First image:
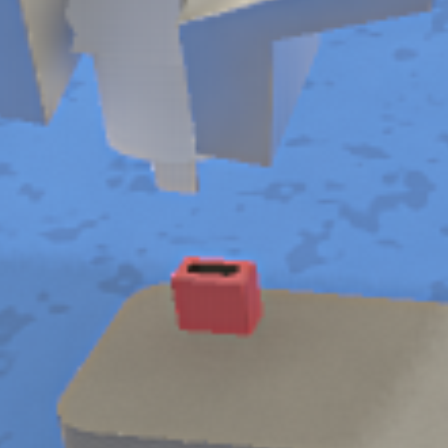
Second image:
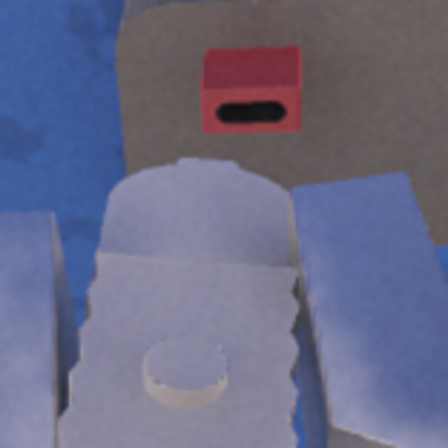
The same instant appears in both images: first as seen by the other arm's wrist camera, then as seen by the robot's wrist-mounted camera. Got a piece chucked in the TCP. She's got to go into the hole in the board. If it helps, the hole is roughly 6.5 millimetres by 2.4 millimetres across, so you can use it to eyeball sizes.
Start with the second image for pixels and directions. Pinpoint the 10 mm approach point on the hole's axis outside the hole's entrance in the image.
(247,173)

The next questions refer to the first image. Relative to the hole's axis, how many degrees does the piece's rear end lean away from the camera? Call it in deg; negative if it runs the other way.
0

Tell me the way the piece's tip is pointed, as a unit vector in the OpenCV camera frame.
[0.02, 0.82, 0.57]

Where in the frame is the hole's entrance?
(213,268)

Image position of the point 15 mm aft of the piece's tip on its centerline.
(161,78)

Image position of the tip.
(178,188)

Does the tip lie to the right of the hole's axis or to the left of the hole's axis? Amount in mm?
Left, 3 mm

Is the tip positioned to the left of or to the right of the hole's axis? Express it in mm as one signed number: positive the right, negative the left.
-3

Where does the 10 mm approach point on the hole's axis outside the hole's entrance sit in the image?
(202,199)

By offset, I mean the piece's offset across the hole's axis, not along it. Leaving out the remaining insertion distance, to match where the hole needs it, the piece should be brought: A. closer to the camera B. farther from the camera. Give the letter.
A

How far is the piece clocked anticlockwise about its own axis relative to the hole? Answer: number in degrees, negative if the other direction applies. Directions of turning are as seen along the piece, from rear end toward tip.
-7

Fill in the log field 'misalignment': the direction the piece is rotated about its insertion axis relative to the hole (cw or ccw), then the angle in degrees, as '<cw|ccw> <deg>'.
cw 7

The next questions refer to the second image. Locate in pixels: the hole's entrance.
(251,112)

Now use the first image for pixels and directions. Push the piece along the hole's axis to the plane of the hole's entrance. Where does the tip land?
(190,261)

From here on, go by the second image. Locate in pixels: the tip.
(208,166)

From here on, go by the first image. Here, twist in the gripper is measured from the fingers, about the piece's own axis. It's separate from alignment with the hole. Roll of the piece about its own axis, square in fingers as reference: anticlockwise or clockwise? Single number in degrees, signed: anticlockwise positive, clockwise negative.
-8

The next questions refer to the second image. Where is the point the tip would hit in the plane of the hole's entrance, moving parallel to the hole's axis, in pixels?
(214,102)

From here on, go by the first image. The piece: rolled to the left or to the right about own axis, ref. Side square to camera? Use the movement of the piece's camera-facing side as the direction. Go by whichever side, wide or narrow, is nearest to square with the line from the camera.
Left
